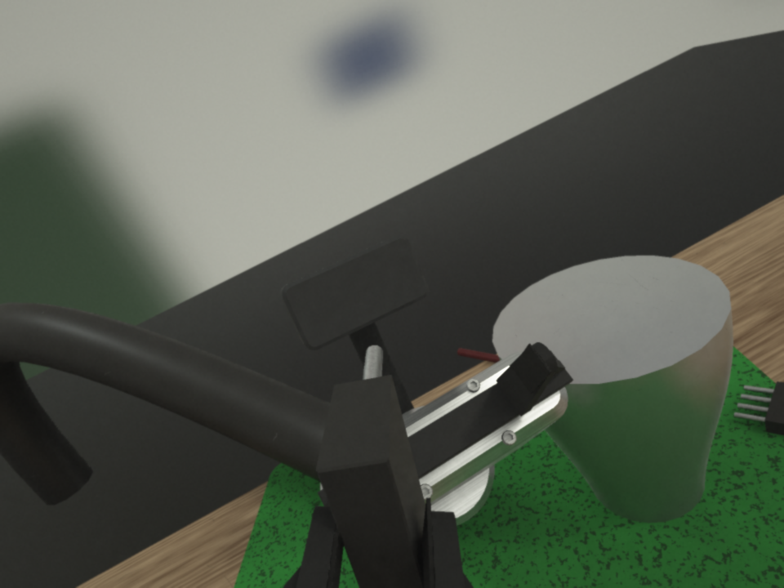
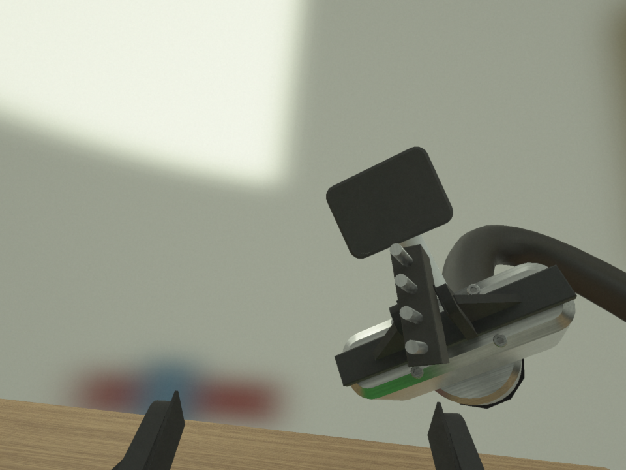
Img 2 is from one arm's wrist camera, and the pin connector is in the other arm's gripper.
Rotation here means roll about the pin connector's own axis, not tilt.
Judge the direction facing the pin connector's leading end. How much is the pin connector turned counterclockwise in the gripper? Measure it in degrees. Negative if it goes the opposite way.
-15
